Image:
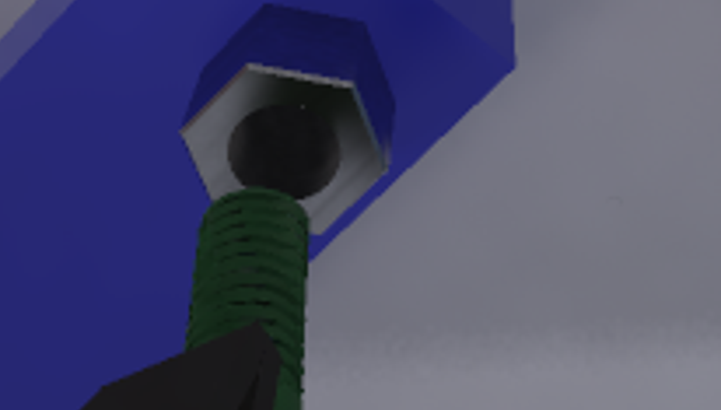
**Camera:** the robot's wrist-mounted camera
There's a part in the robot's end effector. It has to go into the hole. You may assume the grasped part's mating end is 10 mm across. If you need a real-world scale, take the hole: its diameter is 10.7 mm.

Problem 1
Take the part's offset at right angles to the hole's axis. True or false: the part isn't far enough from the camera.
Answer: False
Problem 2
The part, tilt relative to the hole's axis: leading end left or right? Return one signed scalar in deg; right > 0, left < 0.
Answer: -7.1
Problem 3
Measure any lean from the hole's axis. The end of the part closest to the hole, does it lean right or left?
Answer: It leans left.
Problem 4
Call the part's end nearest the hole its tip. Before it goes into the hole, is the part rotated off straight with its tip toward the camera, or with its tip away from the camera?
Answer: It's rotated with its tip toward the camera.
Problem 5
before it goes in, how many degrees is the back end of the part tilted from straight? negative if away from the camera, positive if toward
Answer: -9.1°
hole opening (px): [284, 153]
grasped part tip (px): [255, 223]
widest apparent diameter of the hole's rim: 114 px
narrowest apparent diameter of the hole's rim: 96 px
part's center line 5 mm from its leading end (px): [251, 269]
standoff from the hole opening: 5.2 mm
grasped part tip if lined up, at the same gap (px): [275, 189]
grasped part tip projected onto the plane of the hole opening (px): [264, 187]
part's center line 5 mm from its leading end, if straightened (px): [246, 261]
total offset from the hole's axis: 4.2 mm
